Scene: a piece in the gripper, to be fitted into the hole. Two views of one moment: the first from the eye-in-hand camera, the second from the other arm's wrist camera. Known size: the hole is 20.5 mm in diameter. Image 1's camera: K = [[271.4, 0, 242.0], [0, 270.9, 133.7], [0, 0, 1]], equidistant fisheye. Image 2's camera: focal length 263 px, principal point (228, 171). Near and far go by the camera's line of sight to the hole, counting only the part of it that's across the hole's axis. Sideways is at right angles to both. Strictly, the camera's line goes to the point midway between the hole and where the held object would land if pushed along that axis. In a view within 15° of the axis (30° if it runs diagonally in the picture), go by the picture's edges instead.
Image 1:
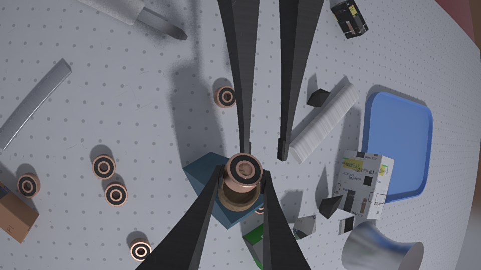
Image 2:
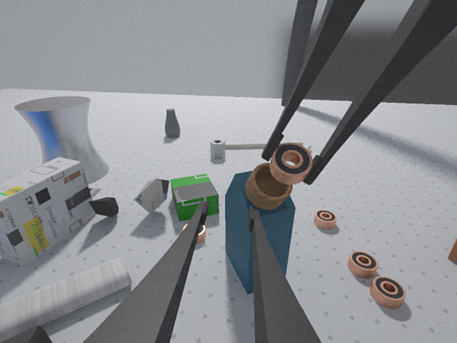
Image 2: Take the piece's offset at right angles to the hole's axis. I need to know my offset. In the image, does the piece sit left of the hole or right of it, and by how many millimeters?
Right of it, 2.5 mm

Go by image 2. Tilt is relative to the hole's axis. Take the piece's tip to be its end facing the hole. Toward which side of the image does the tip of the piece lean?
Right

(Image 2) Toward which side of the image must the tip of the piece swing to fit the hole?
Left

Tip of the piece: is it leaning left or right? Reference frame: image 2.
Right.

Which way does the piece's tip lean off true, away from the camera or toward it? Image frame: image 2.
Away

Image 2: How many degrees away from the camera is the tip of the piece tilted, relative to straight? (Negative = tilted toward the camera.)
8°
